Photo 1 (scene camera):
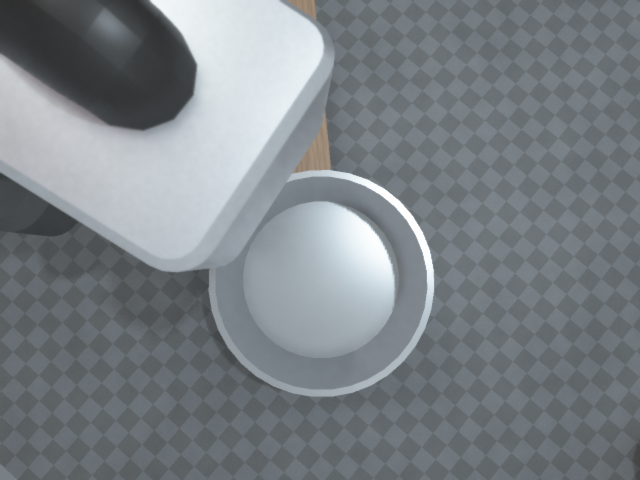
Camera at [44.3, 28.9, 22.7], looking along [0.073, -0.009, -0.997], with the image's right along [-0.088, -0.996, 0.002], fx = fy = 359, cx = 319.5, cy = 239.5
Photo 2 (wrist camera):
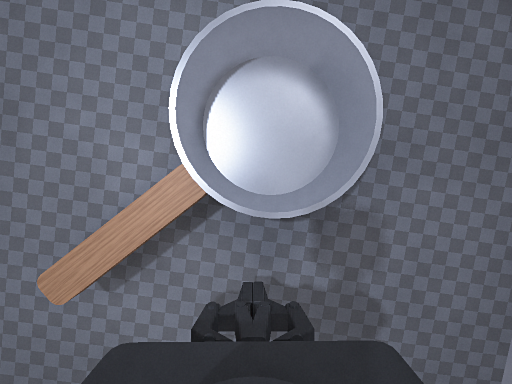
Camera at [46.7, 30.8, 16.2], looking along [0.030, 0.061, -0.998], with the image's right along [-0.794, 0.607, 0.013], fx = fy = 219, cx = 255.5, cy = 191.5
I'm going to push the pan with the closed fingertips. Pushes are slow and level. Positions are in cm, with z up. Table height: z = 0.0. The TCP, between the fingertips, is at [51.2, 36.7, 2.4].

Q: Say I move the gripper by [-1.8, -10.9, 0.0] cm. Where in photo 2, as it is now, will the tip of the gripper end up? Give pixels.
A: [168, 138]

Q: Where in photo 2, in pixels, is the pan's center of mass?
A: [260, 133]

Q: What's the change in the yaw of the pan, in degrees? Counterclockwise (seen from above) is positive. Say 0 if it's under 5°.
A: -32

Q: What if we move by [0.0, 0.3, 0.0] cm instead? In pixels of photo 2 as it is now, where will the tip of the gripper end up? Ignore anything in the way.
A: [255, 293]

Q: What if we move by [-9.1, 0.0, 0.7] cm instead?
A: [372, 208]

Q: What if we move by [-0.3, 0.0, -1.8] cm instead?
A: [256, 275]
